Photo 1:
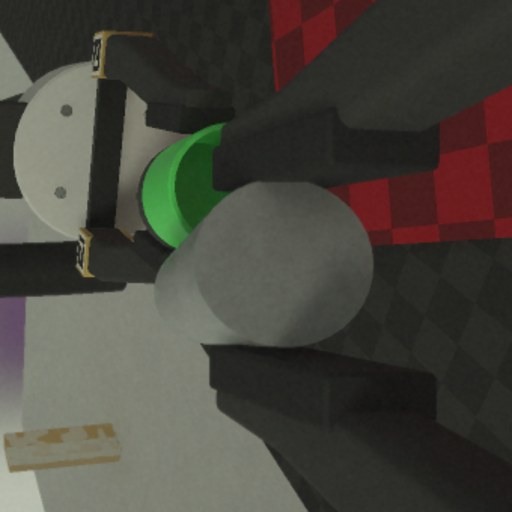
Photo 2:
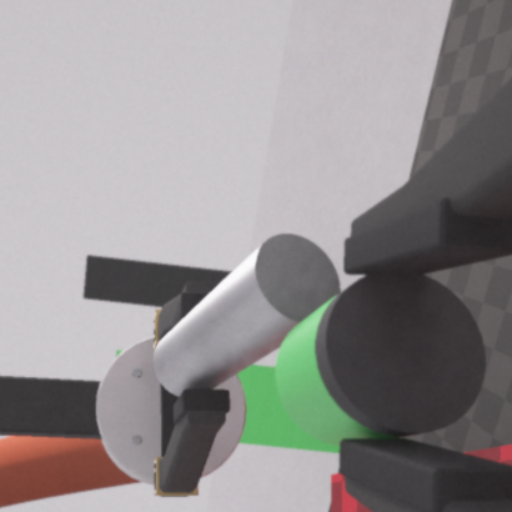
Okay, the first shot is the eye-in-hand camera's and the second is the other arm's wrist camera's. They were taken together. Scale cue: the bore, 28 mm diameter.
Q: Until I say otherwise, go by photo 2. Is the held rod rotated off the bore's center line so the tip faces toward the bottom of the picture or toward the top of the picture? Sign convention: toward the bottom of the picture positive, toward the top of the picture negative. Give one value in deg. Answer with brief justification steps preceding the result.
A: Tip at (298, 277)
50 mm back along its center line: (208, 346)
If it were straight, that would be at (239, 334)
The difference has a component of 15.0 px toward the bottom of the picture
At about 3.05 px/mm, that's 15.0 / 3.05 = 4.9 mm
Its tail end leans asin(4.9 / 50) = 6° that way, so its tip points toward the top of the picture
=> -6

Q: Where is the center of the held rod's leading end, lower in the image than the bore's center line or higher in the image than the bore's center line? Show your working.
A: Tip at (298, 277), bore at (340, 378)
Gap along the axis ≈ 3.1 mm
Pushed straight in, it lands at (303, 272)
Its miss has a component of 105.0 px toward the top of the picture
Scale that way ≈ 4.17 px/mm
Offset = 105.0 / 4.17 = 25.2 mm
=> higher

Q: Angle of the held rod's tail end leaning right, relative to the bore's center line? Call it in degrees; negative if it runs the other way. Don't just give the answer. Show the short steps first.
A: Tip at (298, 277)
50 mm back along its center line: (208, 346)
If it were straight, that would be at (239, 334)
The difference has a component of 32.6 px left
At about 3.08 px/mm, that's 32.6 / 3.08 = 10.6 mm
Its tail end leans asin(10.6 / 50) = 12° that way, so its tip points right
=> -12

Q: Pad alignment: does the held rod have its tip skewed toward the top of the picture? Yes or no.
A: yes

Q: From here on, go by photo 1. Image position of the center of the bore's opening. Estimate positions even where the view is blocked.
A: (232, 186)

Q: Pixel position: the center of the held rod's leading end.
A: (206, 292)

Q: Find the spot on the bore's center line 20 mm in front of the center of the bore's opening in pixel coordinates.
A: (271, 176)

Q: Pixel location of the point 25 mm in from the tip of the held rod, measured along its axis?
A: (225, 284)

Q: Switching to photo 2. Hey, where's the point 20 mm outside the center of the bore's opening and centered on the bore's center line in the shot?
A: (306, 393)

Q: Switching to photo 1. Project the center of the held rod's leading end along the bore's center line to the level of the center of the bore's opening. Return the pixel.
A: (201, 292)

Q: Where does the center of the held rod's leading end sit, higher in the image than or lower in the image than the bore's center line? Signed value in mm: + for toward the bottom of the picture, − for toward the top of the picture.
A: 24.2

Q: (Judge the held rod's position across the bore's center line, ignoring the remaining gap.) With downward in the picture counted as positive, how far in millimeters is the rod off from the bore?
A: +24.2 mm
